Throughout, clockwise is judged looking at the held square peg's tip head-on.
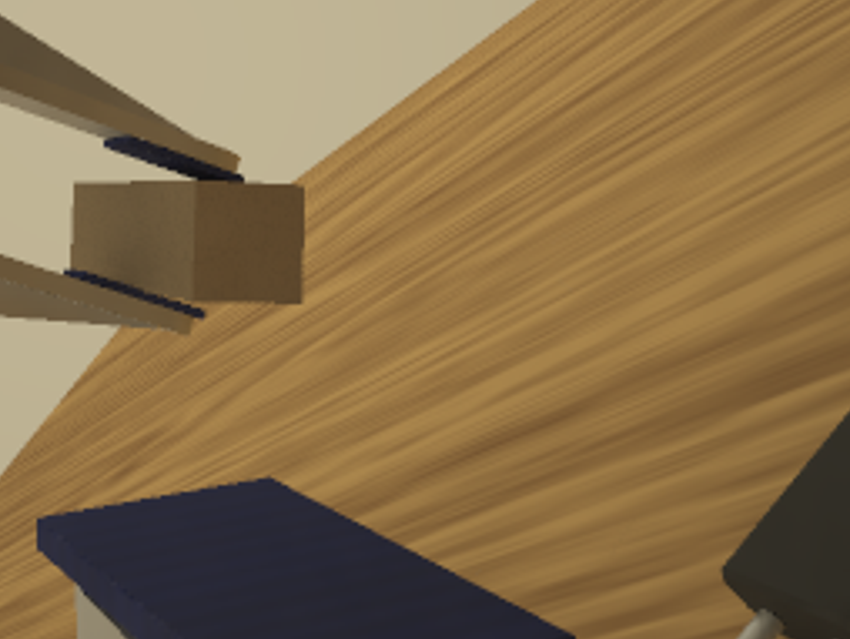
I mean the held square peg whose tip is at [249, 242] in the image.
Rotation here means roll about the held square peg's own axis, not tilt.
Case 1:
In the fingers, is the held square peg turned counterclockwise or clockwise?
Counterclockwise
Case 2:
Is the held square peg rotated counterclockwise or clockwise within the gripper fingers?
Counterclockwise
